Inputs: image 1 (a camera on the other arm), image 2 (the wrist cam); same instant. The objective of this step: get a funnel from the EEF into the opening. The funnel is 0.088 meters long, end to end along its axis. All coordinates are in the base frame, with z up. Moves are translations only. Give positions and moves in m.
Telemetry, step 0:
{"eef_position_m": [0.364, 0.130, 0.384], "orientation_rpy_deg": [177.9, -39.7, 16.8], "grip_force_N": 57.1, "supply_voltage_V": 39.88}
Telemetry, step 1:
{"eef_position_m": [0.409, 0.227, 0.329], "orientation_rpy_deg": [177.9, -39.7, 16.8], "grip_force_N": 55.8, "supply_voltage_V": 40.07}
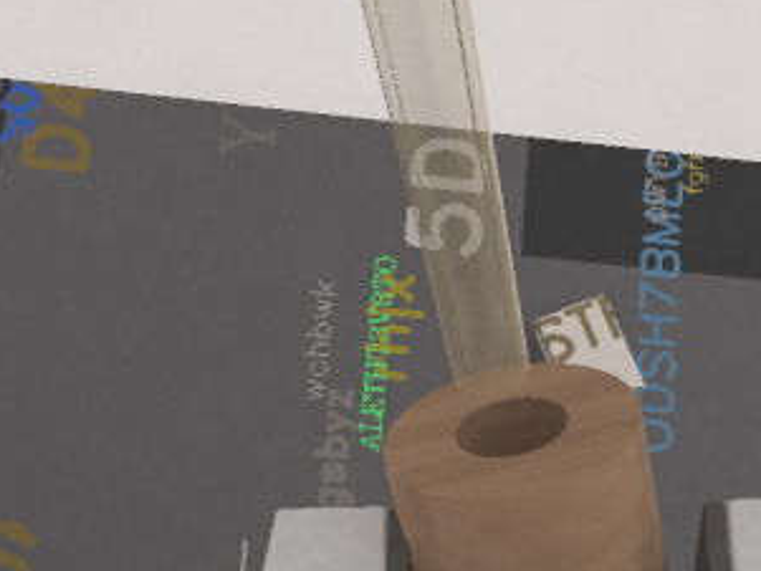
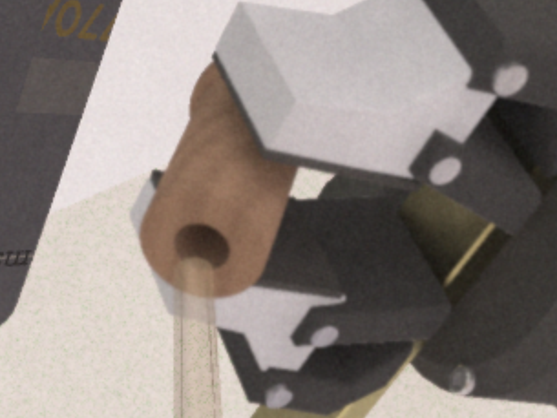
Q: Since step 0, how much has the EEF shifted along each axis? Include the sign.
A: [0.045, 0.097, -0.055]
